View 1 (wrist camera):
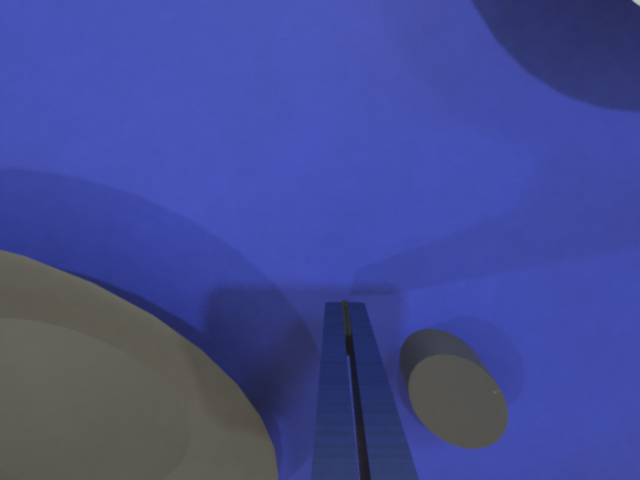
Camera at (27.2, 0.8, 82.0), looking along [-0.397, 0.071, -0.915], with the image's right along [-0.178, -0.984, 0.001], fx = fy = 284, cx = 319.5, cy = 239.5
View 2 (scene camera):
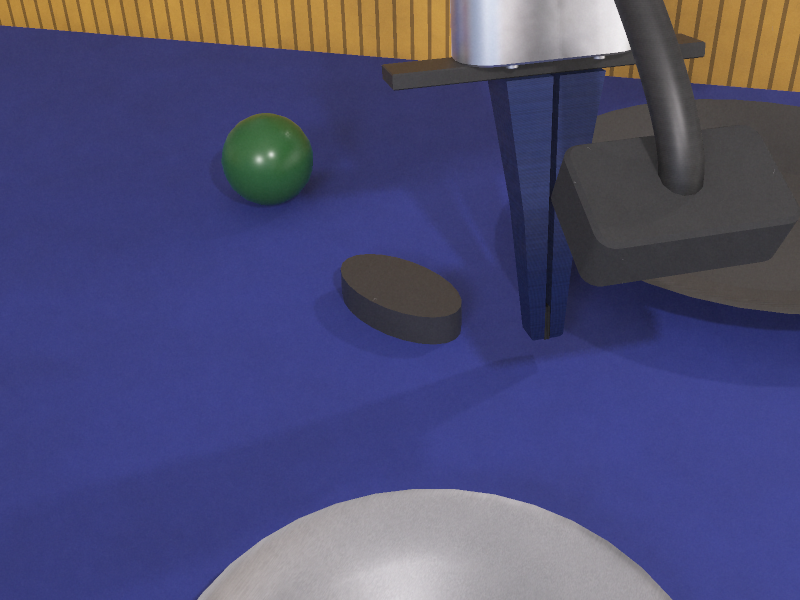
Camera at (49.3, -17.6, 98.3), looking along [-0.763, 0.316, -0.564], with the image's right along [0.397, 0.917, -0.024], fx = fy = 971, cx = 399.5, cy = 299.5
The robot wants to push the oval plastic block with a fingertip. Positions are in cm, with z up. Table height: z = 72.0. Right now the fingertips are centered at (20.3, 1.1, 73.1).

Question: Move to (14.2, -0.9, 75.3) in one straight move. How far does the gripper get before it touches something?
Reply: All the way

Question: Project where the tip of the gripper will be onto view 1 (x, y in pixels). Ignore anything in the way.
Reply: (422, 462)

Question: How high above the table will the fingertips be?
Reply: 3.3 cm

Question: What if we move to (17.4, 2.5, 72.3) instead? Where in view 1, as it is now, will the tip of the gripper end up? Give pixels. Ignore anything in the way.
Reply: (321, 354)

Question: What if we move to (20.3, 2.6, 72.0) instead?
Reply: (306, 299)
